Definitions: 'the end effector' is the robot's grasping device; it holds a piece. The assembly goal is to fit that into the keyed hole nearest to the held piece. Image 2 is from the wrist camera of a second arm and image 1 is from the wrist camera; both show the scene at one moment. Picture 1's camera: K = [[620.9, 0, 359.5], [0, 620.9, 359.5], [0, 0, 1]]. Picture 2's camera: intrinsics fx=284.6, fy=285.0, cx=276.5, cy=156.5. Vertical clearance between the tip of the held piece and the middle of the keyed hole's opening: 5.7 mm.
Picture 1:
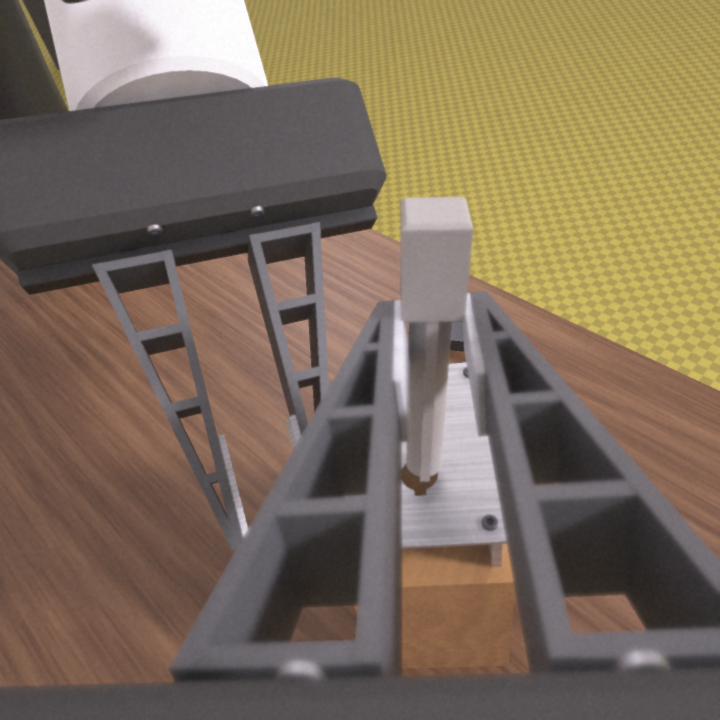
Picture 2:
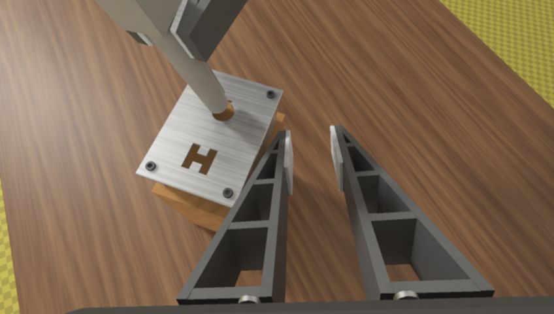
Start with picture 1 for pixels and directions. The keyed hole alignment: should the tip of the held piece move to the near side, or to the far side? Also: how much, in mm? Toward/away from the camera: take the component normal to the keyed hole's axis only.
Far side, 0.2 mm

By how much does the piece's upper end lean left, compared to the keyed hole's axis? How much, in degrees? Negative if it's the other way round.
-7

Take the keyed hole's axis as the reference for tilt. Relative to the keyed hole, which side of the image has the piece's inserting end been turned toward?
Left

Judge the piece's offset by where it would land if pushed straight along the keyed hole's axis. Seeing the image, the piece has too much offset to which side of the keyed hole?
The right

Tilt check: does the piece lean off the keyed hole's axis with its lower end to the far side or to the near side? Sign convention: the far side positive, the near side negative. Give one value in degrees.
-9
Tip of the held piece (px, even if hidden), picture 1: (423, 464)
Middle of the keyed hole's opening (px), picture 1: (419, 474)
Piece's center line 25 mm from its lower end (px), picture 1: (426, 404)
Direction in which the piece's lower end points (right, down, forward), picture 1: [0.03, 0.78, 0.63]
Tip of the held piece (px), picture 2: (218, 104)
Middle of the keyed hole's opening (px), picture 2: (223, 111)
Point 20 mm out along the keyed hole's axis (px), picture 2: (216, 87)
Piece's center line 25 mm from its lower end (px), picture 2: (198, 76)
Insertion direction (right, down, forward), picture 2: [-0.02, 0.40, 0.91]
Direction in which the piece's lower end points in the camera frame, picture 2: [0.14, 0.29, 0.95]
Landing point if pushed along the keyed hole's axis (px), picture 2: (219, 110)
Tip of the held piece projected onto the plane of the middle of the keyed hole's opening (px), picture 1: (425, 473)

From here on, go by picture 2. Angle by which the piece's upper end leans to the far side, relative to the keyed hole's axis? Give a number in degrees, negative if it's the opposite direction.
-4
